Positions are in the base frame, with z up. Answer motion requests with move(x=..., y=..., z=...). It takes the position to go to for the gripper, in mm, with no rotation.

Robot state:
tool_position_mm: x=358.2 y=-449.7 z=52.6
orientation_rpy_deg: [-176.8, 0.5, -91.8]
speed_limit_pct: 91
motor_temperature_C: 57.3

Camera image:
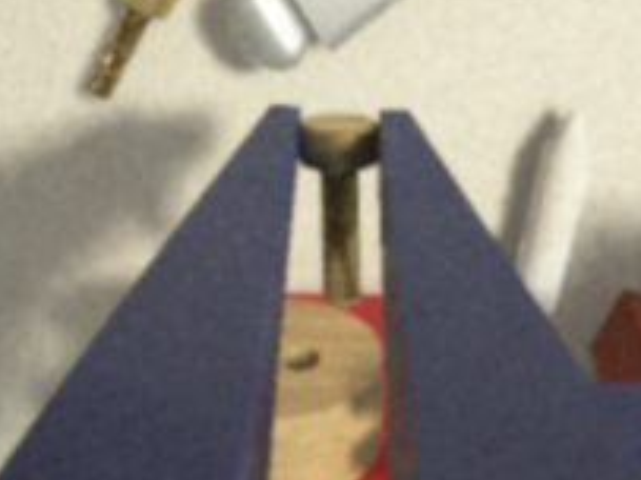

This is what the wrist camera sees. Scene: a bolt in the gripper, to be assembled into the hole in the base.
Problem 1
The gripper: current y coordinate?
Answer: -449.7

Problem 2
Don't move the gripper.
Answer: move(x=358.2, y=-449.7, z=52.6)
